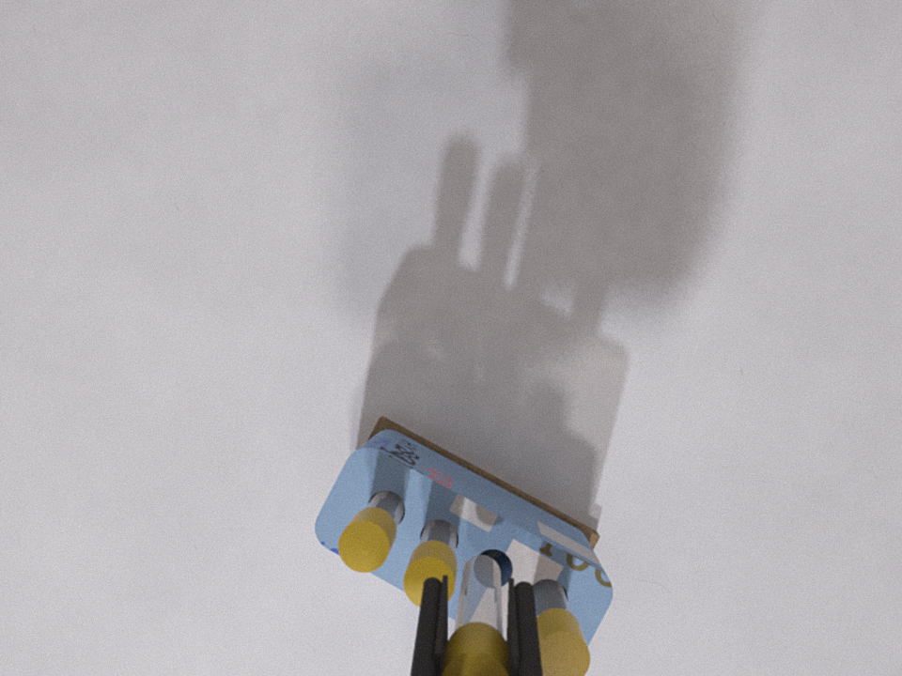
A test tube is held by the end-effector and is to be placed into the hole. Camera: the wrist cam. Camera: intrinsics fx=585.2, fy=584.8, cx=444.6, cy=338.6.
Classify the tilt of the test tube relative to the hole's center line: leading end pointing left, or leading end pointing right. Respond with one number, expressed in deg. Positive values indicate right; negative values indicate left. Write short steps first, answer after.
Leading end at (481, 572)
30 mm back along its center line: (478, 635)
If it were straight, that would be at (481, 641)
The difference has a component of 3.0 px left
At about 6.03 px/mm, that's 3.0 / 6.03 = 0.5 mm
Its back end leans asin(0.5 / 30) = 1° that way, so its leading end points right
So: 1

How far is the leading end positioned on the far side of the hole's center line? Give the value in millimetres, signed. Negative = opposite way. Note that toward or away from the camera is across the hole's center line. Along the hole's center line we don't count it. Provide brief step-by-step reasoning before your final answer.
Leading end at (481, 572), hole at (493, 568)
Gap along the axis ≈ 7.9 mm
Pushed straight in, it lands at (481, 559)
Its miss has a component of 9.0 px to the near side
Scale that way ≈ 4.37 px/mm
Offset = 9.0 / 4.37 = 2.1 mm
So: -2.1

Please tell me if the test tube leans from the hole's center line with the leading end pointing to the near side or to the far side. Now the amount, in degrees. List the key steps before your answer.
If it were straight, the test tube would be seen about 21° from end-on
It's seen about 19° from end-on
Its back end leans 21 - 19 = 2° to the near side, so its leading end points to the far side
So: 2 degrees to the far side

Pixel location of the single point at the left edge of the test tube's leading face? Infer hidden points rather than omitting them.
(464, 572)

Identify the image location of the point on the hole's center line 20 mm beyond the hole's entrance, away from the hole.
(495, 606)

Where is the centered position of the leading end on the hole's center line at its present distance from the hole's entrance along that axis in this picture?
(493, 582)
